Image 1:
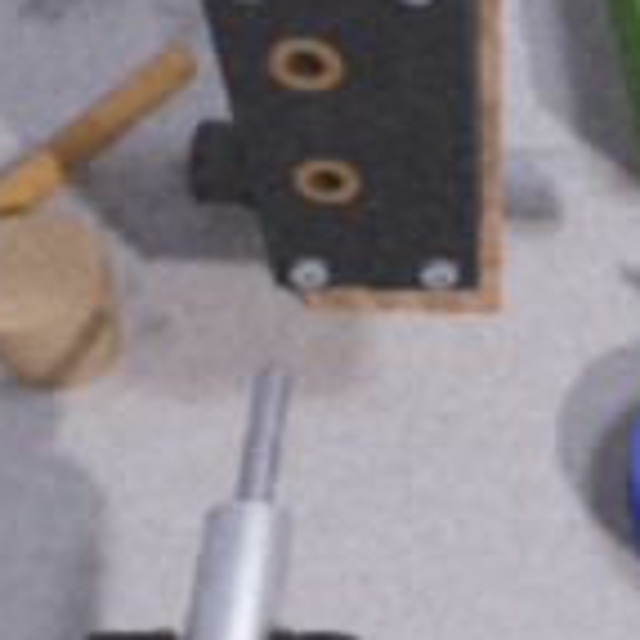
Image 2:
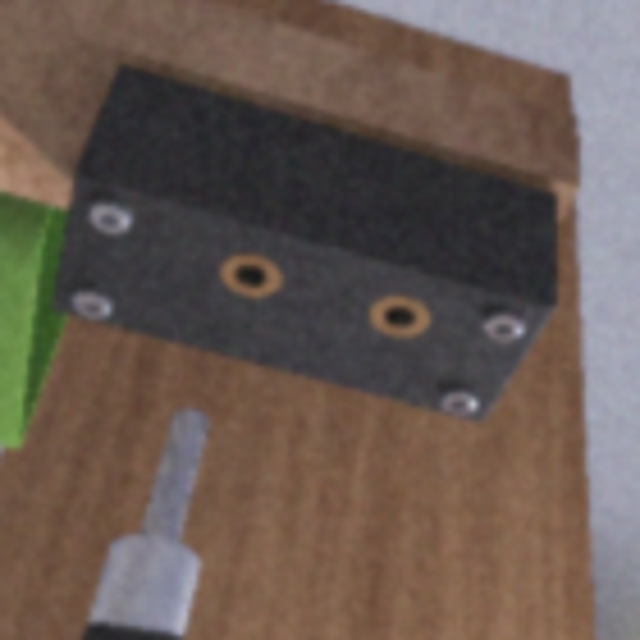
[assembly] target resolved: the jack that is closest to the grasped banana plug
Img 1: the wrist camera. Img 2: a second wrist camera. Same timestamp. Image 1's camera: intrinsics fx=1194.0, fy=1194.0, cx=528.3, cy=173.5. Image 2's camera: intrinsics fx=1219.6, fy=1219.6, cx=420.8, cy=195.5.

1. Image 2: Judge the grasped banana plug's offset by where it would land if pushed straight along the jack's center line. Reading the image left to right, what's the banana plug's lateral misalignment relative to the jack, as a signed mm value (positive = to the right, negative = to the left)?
-2.8 mm
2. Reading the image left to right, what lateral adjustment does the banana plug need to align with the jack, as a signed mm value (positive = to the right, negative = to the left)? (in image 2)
+2.8 mm
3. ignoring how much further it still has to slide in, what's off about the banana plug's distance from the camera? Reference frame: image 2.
it's too close
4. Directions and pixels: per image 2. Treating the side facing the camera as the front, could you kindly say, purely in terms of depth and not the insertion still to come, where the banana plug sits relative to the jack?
In front of it
